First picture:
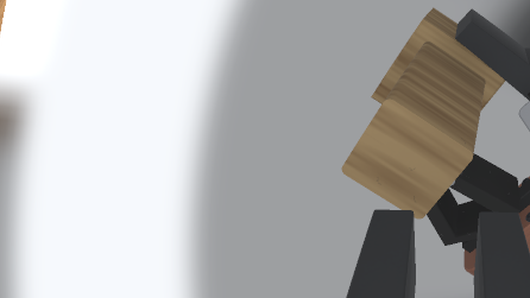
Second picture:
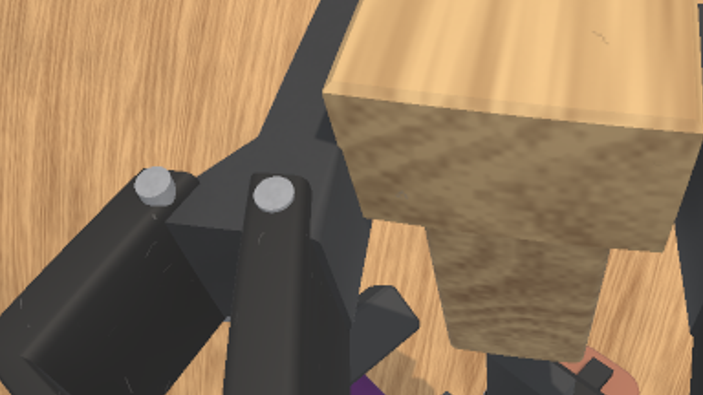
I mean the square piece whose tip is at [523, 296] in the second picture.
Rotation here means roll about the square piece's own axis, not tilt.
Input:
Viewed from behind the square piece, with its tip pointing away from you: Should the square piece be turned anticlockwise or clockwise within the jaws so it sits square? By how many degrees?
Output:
Anticlockwise, 6°
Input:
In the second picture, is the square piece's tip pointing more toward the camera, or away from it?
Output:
Away
